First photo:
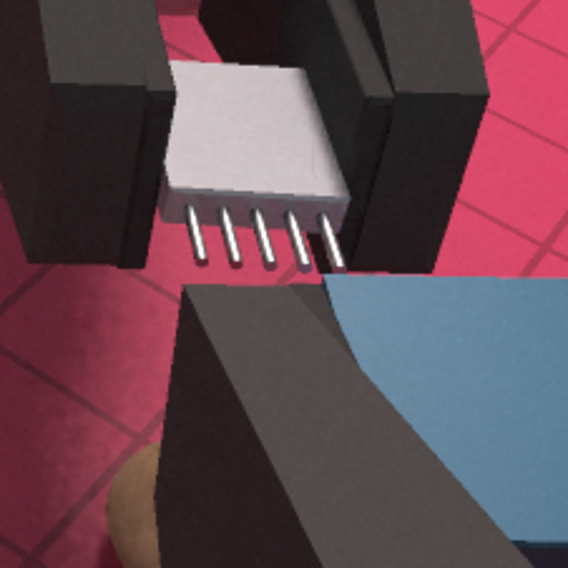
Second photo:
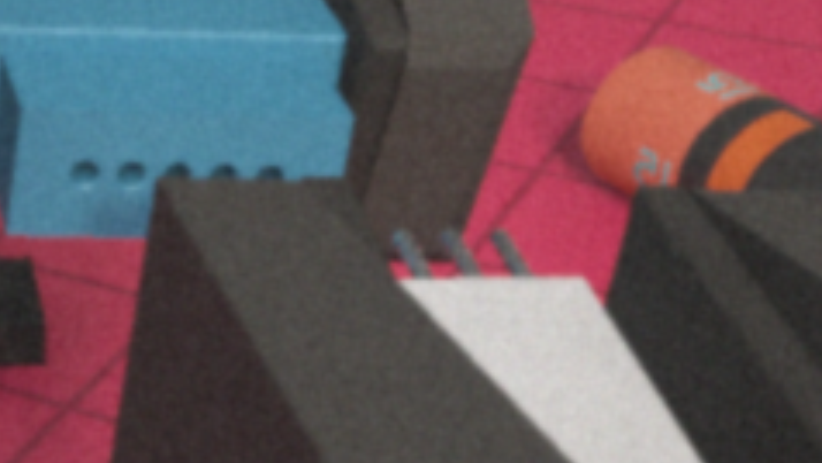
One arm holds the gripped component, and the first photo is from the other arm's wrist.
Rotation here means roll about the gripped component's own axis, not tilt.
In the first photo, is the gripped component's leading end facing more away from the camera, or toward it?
toward
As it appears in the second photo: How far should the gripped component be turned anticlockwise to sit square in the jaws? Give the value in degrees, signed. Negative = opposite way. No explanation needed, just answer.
-3
